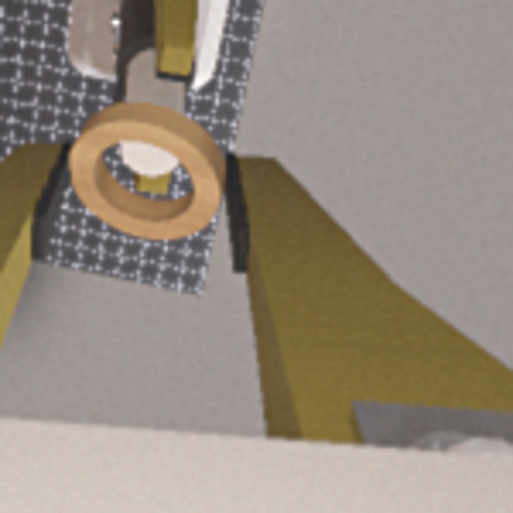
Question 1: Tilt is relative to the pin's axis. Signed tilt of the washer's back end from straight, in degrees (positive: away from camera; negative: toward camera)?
+10°
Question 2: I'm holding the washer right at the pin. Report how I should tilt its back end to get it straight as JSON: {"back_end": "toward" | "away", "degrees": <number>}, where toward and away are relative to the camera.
{"back_end": "toward", "degrees": 10}
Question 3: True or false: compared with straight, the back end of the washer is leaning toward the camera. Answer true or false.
false
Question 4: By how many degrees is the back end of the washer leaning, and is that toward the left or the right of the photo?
14°, toward the left.
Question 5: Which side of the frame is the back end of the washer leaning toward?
Left
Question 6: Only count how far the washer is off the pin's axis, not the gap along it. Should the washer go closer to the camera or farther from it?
Farther
